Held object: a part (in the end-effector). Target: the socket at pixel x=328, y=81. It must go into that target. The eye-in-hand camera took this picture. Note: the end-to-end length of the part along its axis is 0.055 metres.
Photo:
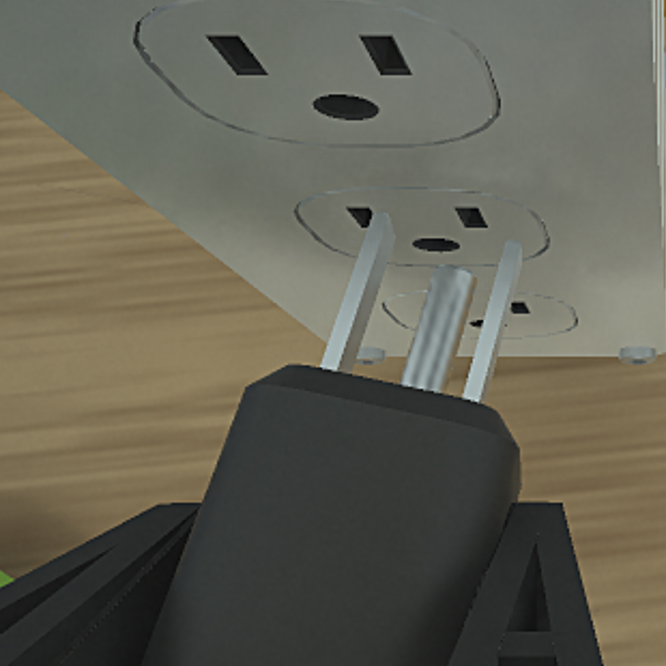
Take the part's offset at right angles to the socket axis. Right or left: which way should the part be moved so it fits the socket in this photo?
left

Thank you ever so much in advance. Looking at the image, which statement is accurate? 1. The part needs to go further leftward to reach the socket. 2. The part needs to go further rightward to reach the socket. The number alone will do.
1

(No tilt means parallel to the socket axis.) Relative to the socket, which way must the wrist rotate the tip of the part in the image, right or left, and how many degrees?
Left, 11 degrees

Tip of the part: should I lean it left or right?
Left.

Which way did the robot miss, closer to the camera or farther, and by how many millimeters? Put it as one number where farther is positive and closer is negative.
+16.1 mm

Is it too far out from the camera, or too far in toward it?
Too far out from the camera, 16.1 mm.
